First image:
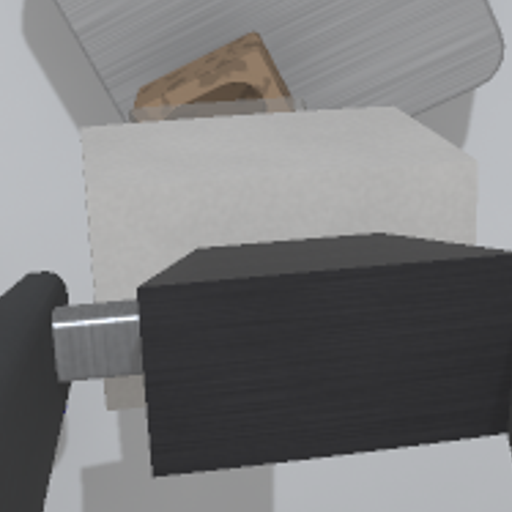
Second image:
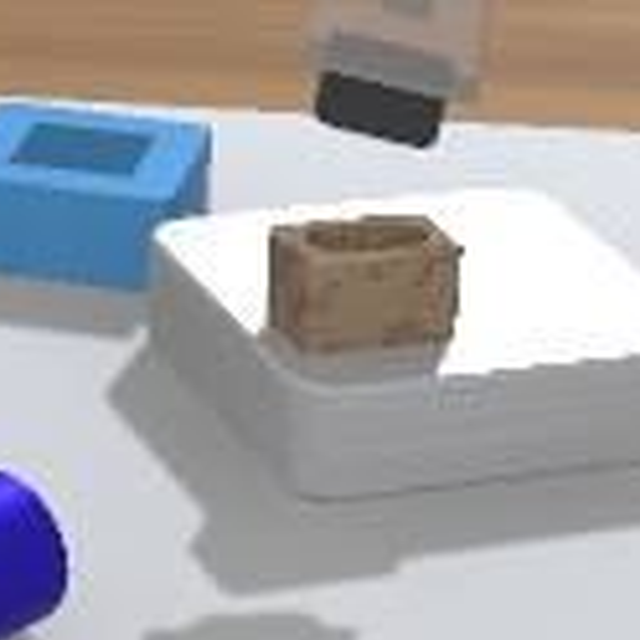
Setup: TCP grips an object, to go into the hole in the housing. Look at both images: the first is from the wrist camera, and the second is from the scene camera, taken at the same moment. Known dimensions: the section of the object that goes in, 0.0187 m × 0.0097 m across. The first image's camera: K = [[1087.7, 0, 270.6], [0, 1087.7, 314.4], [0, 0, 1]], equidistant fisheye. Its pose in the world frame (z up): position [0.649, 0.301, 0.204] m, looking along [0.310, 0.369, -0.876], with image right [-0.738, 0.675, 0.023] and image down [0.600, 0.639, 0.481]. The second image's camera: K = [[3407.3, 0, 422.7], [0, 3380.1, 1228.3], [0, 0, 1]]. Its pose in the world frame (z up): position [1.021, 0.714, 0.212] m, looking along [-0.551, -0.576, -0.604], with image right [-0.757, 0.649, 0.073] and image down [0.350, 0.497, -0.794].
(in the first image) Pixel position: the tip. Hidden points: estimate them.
x=211, y=152
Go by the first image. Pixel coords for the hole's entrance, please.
x=213, y=120
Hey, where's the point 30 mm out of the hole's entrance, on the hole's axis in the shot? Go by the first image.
x=208, y=184
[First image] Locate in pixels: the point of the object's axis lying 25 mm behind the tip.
x=235, y=192
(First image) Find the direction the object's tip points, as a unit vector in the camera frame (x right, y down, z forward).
[-0.19, -0.37, 0.91]
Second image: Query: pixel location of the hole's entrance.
x=366, y=237
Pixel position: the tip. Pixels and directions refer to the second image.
x=373, y=130
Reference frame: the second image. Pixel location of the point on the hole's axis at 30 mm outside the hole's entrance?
x=379, y=36
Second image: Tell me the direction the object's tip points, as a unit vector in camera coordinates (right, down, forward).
[-0.24, 0.84, 0.49]
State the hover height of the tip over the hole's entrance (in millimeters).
16
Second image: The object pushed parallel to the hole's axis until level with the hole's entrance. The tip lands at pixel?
x=367, y=237
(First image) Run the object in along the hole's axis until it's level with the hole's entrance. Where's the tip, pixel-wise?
x=214, y=120
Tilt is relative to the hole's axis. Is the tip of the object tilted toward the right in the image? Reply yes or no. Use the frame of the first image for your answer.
no
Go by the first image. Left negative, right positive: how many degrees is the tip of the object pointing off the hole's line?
-9°
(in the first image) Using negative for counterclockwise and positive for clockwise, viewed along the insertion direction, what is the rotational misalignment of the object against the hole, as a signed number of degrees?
+26°
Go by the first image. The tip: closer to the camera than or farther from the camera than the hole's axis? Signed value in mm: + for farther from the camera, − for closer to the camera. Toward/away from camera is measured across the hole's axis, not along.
0
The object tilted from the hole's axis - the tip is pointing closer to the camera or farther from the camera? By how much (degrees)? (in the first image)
8° farther
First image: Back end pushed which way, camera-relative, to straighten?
Away from the camera.
